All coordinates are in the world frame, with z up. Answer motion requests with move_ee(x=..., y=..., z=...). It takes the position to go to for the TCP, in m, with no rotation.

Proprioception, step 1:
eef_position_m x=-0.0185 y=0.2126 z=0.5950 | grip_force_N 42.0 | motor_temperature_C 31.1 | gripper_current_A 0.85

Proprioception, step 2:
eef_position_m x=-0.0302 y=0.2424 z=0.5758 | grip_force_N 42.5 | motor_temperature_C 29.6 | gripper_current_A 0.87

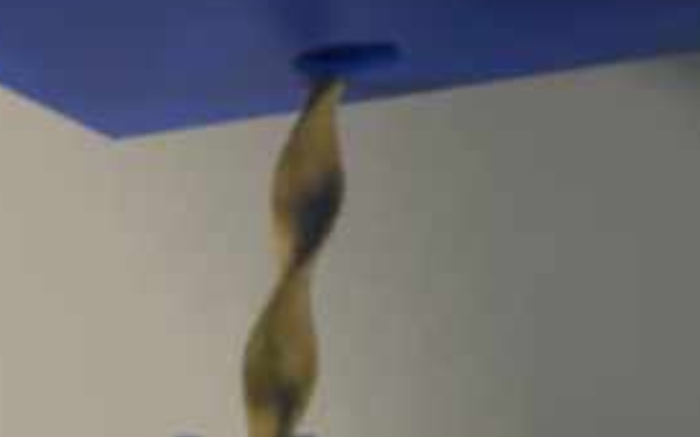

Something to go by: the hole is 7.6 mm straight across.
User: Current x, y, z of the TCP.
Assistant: x=-0.0302 y=0.2424 z=0.5758
